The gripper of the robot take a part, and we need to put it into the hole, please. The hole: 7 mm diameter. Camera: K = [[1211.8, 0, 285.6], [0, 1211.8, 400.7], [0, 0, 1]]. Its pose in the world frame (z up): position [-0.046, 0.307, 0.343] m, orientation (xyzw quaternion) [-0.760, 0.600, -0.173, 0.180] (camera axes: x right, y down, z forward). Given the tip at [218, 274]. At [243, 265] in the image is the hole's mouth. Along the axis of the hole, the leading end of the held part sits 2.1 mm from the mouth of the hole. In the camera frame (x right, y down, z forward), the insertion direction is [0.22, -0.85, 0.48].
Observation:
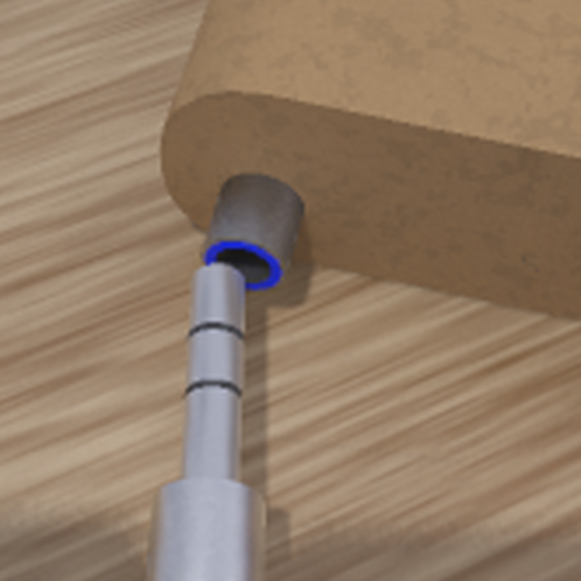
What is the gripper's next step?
Swing the part's back end 12° left and 4° away from the camera, pivoting on its tip. Shift the part 2.5 mm right. Then guide it straight in.

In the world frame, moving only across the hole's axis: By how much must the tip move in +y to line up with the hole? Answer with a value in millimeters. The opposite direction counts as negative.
-2.5

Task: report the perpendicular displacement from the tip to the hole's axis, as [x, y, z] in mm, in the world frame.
[0.0, -2.5, -0.3]

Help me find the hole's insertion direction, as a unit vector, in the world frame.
[1.00, 0.00, 0.00]
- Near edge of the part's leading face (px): [221, 263]
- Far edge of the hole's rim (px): [238, 281]
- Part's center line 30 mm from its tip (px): [208, 504]
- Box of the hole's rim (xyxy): [215, 247, 271, 283]
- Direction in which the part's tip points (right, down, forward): [0.01, -0.86, 0.52]
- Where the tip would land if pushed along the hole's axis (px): [223, 260]
